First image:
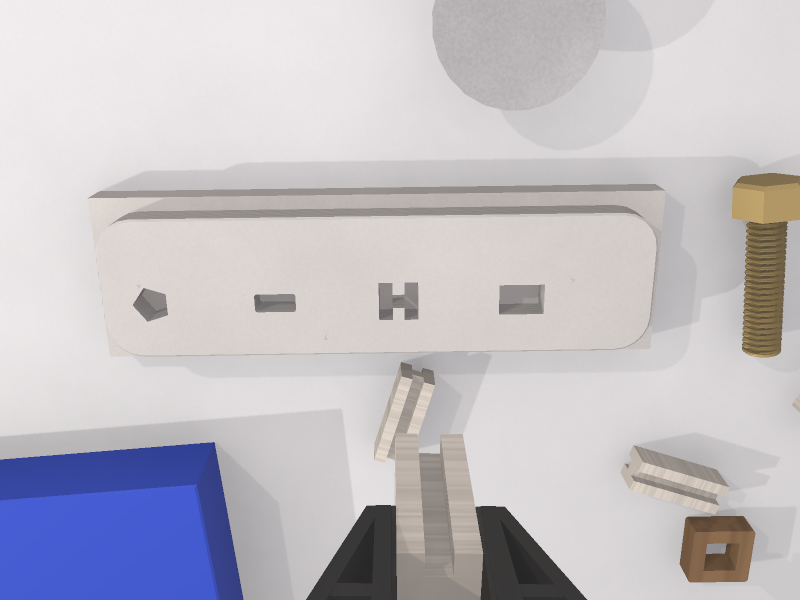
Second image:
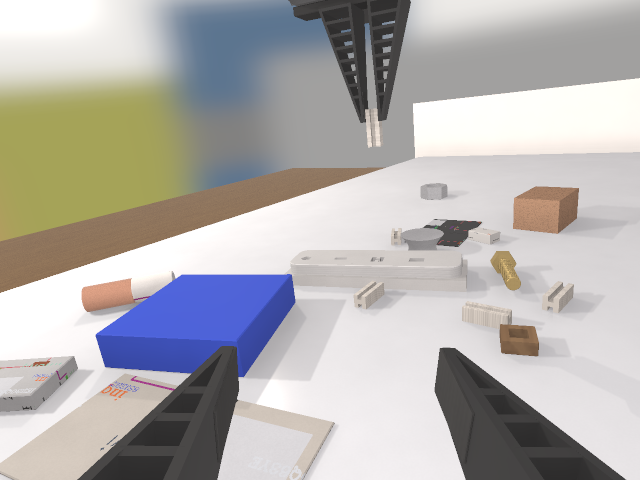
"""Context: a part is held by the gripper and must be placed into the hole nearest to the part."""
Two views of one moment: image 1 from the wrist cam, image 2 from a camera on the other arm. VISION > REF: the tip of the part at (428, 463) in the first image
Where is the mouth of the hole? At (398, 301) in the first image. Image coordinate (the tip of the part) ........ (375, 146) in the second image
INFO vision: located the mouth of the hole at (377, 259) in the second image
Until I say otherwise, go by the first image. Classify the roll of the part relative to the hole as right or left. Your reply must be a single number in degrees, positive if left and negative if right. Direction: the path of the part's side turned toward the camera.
-2

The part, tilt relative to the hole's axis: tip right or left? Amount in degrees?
0 deg

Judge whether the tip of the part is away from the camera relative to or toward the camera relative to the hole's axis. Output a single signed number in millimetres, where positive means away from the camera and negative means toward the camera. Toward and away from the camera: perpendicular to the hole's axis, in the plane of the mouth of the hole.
-6

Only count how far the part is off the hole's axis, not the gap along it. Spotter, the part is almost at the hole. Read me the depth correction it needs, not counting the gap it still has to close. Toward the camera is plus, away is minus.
-6 mm
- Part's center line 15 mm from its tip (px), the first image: (433, 525)
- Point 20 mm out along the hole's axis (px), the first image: (399, 331)
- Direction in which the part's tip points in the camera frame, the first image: [-0.01, -0.33, 0.94]
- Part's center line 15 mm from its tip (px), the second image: (374, 125)
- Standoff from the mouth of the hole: 88 mm
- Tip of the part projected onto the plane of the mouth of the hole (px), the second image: (383, 256)
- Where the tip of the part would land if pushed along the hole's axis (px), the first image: (412, 276)

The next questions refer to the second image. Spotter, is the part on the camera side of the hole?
No

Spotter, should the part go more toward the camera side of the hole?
Yes
